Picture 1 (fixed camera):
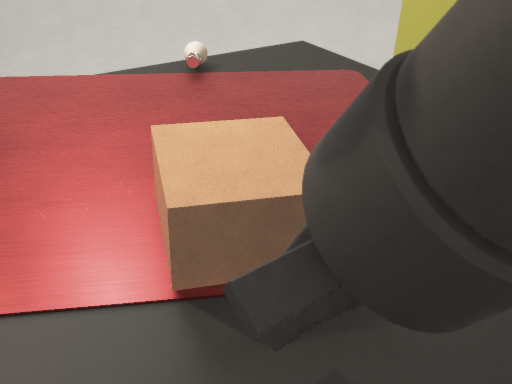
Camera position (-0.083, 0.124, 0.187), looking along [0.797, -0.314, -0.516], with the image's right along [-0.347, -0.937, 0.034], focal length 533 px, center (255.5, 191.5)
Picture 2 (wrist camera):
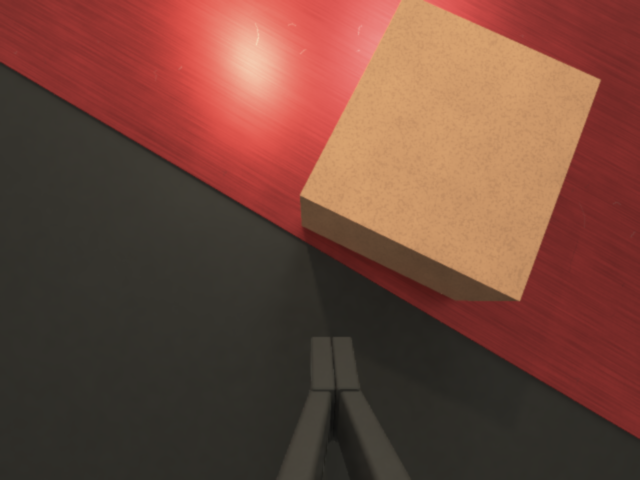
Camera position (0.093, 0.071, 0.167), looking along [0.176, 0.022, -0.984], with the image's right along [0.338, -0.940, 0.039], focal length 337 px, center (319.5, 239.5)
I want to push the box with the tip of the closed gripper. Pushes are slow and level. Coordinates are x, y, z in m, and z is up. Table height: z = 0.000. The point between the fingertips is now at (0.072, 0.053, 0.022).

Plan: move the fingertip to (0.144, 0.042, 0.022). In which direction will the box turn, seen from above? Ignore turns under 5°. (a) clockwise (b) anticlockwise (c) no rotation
c
